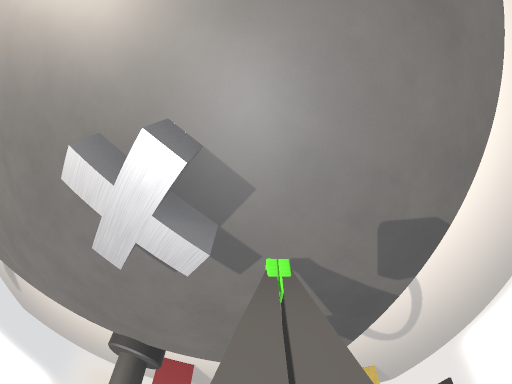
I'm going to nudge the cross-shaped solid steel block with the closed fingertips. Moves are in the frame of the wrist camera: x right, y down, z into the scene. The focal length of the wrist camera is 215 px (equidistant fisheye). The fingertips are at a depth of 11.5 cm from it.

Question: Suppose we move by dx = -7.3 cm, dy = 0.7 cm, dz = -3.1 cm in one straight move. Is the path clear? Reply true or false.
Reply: true

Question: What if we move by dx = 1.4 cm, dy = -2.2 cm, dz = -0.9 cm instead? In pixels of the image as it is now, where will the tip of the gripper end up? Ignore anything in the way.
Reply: [307, 228]

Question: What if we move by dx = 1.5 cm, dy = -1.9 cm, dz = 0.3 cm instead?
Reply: [304, 229]
